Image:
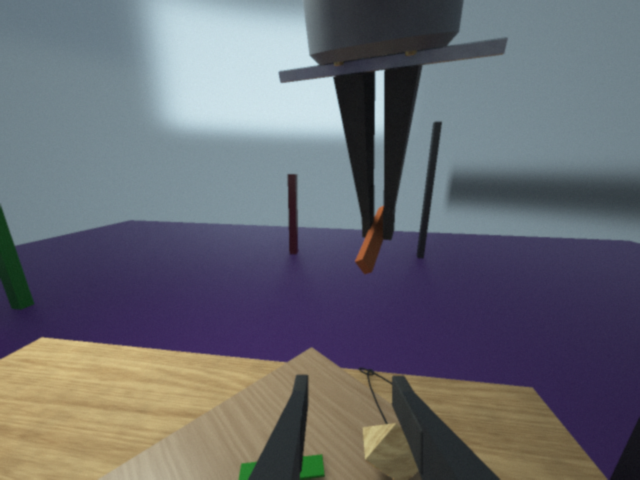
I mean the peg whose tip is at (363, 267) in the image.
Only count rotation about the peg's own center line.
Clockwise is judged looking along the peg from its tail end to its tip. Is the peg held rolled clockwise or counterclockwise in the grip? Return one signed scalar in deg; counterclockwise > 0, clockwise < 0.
-32
